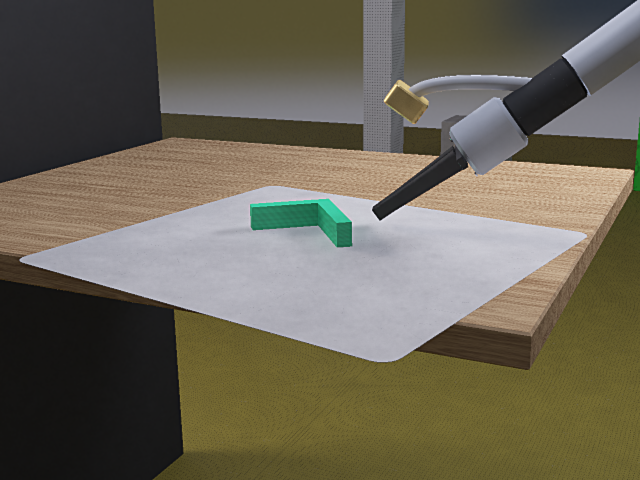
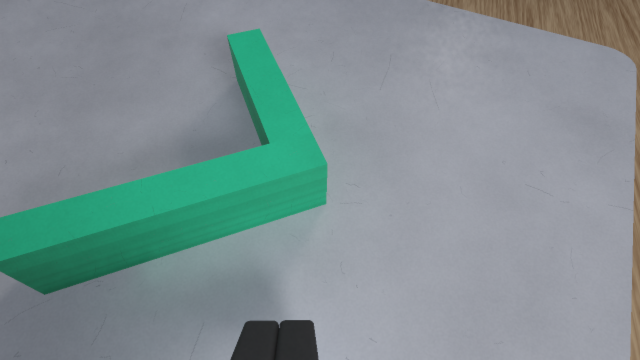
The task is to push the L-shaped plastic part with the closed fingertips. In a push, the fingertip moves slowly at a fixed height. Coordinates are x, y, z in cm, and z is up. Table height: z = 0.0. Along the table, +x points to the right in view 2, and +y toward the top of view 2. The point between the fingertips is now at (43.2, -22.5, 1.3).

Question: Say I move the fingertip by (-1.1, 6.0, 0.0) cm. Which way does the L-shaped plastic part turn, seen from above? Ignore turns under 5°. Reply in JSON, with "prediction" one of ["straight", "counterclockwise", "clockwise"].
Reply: {"prediction": "counterclockwise"}
